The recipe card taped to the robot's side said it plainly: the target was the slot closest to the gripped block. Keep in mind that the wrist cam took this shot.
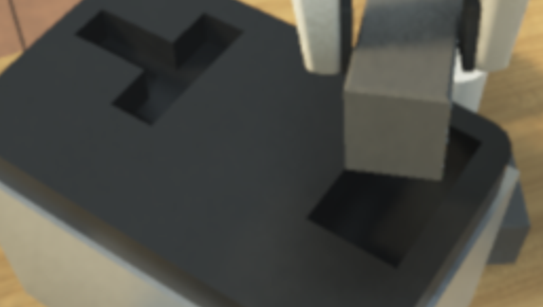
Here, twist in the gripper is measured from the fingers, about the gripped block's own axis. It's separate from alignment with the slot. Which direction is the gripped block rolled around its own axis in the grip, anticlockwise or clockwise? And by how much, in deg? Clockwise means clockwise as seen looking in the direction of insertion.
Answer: 11 degrees clockwise
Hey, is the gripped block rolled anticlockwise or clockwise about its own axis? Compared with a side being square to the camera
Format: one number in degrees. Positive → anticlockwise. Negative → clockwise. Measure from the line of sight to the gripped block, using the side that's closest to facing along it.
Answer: -5
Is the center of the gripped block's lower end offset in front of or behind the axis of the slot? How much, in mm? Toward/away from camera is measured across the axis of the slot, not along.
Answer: 9.5 mm behind
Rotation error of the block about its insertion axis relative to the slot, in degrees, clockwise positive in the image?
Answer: -22
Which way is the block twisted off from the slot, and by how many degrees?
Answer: Counterclockwise, 22°
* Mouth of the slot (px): (398, 178)
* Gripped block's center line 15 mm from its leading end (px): (407, 56)
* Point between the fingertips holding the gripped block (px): (406, 60)
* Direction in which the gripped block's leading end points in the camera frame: [0.01, 0.54, 0.84]
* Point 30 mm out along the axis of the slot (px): (415, 80)
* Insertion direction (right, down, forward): [-0.05, 0.49, 0.87]
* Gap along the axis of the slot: 10.4 mm
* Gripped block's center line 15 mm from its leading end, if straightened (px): (413, 60)
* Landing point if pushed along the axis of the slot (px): (399, 142)
